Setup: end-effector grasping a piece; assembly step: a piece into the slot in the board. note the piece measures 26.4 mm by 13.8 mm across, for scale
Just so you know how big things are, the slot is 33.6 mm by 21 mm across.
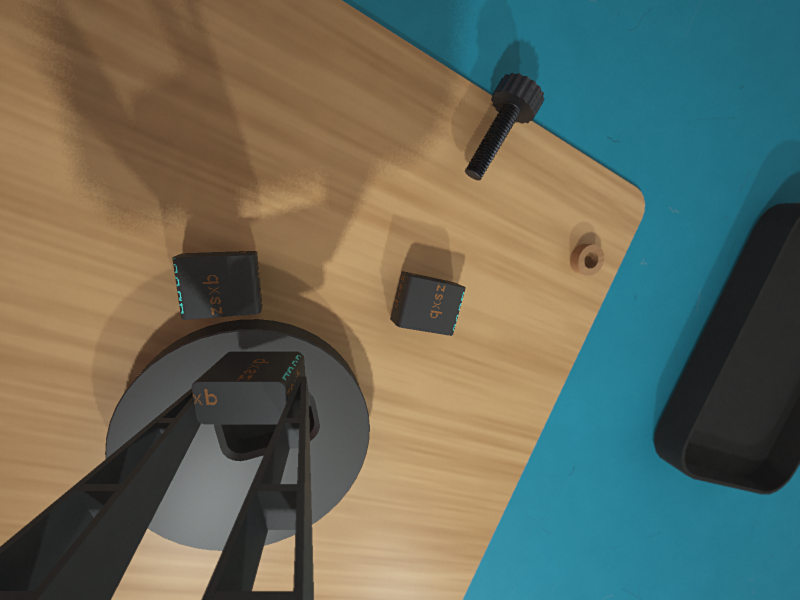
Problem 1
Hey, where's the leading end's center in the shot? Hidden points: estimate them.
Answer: (266, 370)
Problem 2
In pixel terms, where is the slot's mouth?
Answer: (268, 424)
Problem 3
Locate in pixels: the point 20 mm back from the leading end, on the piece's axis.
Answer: (242, 400)
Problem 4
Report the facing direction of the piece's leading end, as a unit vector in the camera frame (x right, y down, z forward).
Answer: [0.00, -0.25, 0.97]
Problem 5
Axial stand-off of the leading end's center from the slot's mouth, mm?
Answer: 14.3 mm
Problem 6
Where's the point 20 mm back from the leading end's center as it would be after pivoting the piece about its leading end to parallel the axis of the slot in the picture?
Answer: (262, 397)
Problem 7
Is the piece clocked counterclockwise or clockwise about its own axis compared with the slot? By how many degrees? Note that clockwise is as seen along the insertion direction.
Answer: Clockwise, 7°
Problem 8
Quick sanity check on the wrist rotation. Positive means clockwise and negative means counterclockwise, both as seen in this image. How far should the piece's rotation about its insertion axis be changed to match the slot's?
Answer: -7°
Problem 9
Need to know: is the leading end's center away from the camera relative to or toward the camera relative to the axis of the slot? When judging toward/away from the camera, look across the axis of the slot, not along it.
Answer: Toward
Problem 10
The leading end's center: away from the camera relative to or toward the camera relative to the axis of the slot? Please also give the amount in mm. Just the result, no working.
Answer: Toward, 28.6 mm
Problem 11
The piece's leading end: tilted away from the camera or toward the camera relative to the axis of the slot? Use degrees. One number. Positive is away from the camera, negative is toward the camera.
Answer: -4
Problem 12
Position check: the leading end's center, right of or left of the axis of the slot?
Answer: Left
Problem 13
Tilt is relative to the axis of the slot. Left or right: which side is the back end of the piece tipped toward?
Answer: Left
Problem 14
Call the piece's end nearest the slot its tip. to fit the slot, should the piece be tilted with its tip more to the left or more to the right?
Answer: left
